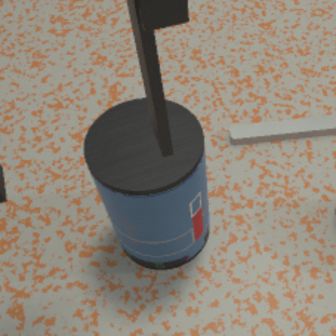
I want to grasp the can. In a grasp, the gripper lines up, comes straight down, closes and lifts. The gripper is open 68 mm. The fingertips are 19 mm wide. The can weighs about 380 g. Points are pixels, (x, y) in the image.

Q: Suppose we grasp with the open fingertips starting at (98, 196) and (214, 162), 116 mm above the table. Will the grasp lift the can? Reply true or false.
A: false
